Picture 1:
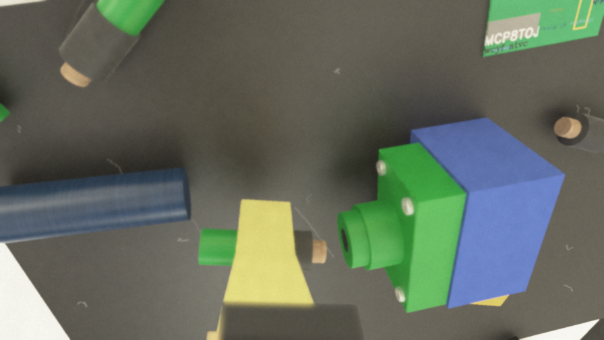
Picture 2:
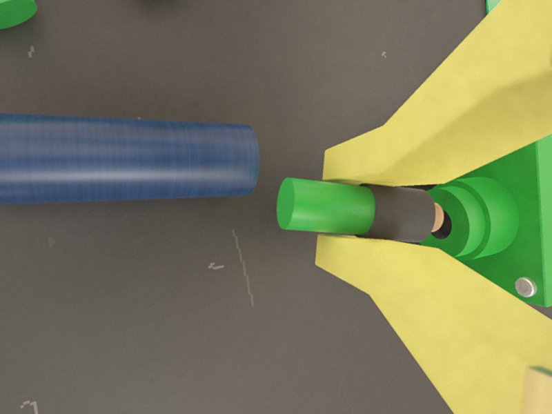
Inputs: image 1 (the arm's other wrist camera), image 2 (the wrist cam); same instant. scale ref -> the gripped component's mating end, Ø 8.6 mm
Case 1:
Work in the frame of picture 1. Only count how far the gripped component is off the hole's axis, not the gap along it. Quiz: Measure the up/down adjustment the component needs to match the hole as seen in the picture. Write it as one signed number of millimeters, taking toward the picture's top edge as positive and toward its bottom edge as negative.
+3 mm

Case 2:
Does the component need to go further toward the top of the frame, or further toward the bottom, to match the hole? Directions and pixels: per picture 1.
Further toward the top

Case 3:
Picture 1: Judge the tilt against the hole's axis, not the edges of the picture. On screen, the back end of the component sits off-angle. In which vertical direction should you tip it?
Down

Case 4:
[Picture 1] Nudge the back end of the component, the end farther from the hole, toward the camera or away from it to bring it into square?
Away from it

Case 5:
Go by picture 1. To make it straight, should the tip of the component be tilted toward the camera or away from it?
The tip should be tilted 3° toward the camera.

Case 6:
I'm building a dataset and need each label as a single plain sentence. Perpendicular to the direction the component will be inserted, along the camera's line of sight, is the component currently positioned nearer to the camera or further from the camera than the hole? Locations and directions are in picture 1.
It is positioned nearer to the camera.

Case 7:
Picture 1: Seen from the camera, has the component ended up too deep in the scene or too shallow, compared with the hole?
Too shallow

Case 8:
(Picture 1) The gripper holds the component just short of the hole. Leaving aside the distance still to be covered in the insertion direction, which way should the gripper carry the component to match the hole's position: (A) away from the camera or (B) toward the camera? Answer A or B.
A
